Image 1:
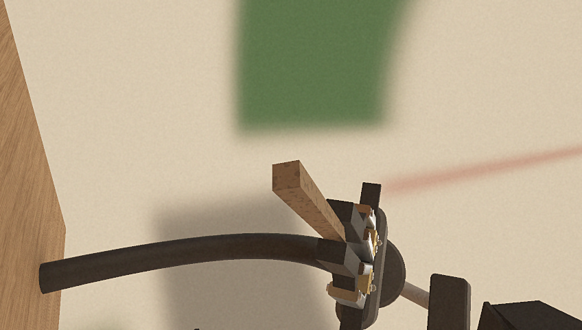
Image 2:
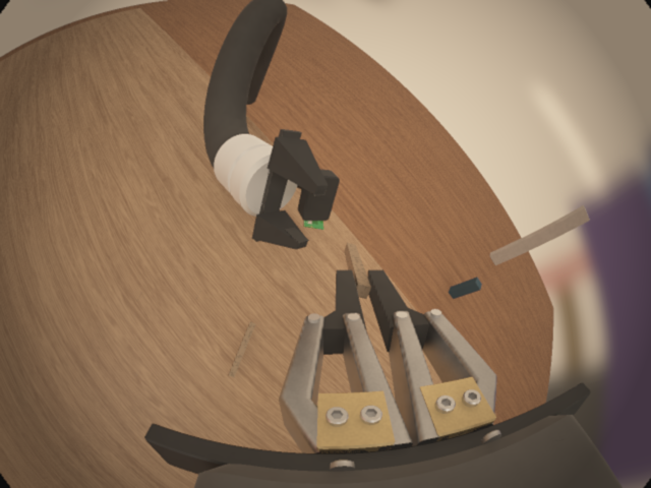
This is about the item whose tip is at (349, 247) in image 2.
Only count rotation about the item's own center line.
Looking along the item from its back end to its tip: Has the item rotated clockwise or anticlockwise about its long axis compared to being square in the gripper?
Clockwise
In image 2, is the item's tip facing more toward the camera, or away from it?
Away
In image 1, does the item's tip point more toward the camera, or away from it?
Toward
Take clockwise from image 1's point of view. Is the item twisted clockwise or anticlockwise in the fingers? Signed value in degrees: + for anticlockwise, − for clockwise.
16.1
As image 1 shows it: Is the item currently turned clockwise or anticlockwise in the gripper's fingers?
Anticlockwise
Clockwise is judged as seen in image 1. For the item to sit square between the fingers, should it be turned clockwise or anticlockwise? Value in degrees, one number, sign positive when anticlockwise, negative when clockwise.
-16.1
